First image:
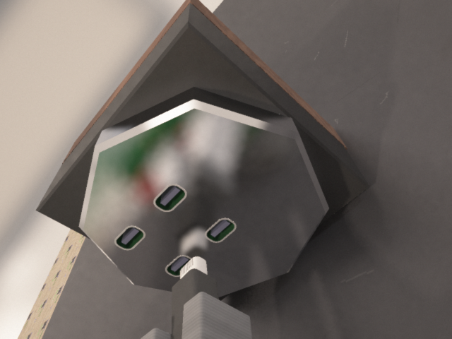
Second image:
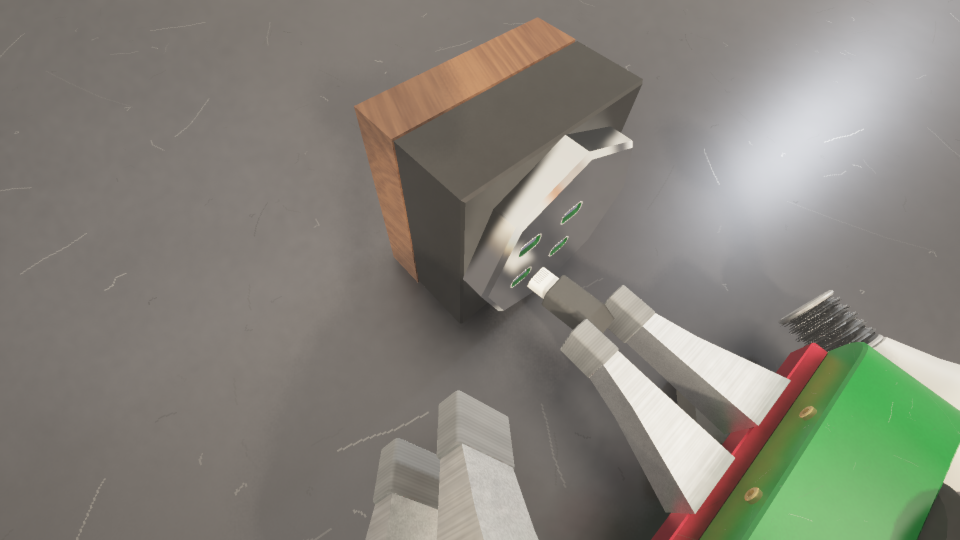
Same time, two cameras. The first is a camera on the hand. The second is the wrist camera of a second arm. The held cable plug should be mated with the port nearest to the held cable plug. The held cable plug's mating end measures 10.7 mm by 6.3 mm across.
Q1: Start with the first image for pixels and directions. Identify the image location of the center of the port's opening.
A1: (179, 266)
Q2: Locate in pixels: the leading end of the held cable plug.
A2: (193, 266)
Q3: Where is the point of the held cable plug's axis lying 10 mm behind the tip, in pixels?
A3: (194, 286)
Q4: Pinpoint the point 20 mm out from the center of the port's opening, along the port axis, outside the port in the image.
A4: (177, 309)
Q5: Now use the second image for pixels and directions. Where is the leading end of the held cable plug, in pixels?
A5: (535, 276)
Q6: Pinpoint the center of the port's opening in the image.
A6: (521, 277)
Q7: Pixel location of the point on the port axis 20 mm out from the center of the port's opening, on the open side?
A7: (556, 309)
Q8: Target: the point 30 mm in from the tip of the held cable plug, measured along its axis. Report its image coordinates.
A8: (594, 321)
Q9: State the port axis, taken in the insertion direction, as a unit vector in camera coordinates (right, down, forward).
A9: [-0.68, -0.65, 0.35]
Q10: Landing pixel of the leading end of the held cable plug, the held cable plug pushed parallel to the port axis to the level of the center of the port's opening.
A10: (529, 271)
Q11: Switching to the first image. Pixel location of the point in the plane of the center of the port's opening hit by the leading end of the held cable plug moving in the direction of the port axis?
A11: (193, 260)
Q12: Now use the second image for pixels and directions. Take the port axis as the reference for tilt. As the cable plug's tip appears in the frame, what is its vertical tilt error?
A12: Tip tilted down
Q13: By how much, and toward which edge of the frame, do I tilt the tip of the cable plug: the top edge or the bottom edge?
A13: 5° toward the top edge
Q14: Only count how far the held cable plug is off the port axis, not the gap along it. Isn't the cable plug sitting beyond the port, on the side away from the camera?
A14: Yes
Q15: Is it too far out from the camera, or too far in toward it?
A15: Too far out from the camera, 4.5 mm.
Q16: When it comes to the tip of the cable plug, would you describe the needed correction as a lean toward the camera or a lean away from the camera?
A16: Away
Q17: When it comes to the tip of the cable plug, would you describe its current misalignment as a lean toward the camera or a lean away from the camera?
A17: Toward
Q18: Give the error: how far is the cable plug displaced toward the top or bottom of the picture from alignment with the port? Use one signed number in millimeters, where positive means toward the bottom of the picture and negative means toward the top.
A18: -4.1 mm
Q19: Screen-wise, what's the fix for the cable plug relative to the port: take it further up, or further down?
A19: Take it further down on the screen.
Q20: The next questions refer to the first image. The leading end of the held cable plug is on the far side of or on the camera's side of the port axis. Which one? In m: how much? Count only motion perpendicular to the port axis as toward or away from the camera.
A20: camera's side, 0.0033 m
